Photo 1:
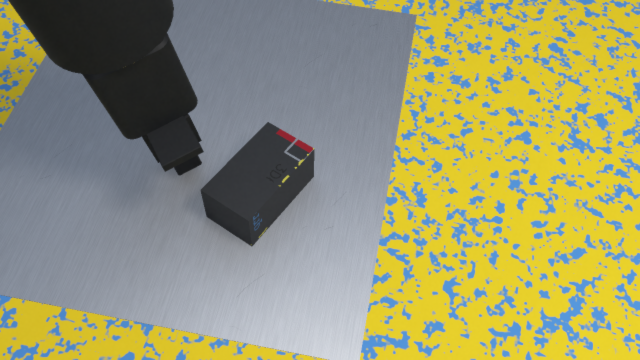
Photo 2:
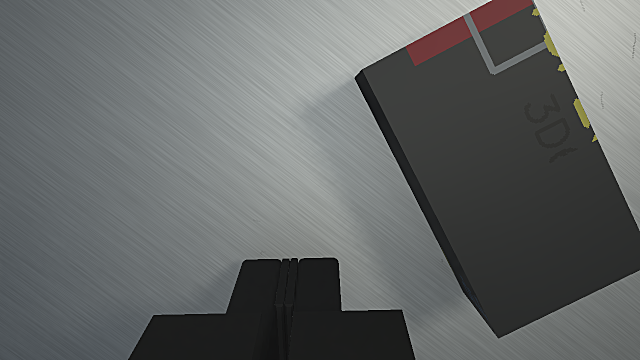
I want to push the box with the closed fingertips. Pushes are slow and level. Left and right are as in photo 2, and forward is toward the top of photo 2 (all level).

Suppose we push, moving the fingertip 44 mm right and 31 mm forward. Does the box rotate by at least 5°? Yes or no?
No
